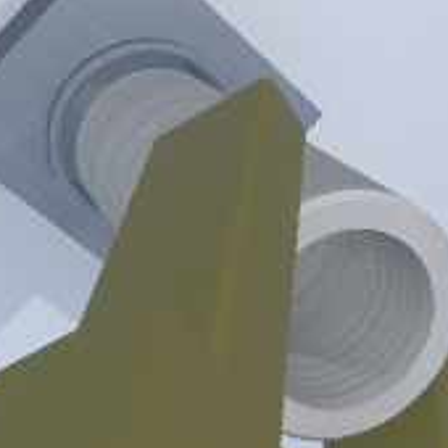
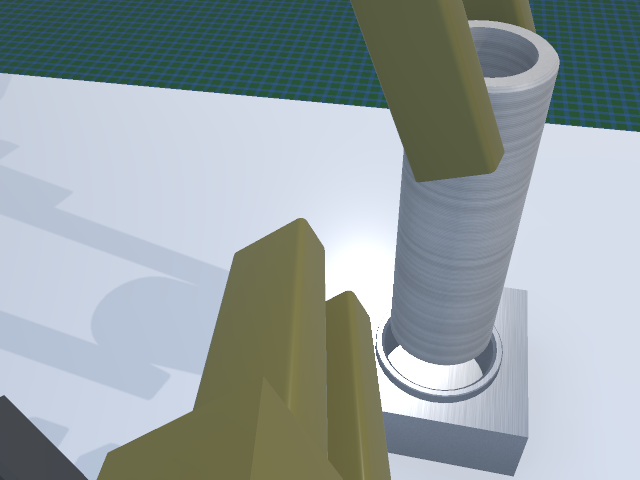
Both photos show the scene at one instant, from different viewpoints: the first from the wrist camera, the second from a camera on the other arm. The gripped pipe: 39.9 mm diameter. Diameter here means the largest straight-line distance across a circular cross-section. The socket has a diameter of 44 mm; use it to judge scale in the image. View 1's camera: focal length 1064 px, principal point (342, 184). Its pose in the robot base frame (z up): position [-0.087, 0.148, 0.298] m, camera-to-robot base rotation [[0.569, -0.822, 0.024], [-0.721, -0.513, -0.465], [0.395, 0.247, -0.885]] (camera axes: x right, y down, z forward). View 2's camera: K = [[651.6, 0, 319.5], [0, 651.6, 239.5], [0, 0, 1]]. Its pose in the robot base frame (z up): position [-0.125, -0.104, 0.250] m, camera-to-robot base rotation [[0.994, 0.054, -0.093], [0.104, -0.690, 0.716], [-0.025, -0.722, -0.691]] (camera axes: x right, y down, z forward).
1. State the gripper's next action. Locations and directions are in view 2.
It's lined up and straight, so slide it straight in.
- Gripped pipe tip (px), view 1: (157, 148)
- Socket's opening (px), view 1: (151, 141)
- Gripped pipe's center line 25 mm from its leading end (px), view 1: (184, 172)
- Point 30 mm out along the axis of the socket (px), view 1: (182, 168)
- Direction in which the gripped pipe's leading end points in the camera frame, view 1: [-0.39, -0.25, 0.88]
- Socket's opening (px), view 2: (438, 342)
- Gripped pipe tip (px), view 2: (440, 323)
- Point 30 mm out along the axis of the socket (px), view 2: (446, 293)
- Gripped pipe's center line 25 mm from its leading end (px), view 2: (447, 281)
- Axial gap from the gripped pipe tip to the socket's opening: 10.3 mm
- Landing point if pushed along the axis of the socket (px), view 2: (437, 339)
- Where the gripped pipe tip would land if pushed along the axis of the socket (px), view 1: (147, 139)

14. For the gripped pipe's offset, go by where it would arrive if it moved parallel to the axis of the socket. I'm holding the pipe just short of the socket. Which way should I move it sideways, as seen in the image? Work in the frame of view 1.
Right.

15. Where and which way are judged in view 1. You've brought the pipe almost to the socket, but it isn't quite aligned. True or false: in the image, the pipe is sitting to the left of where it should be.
True
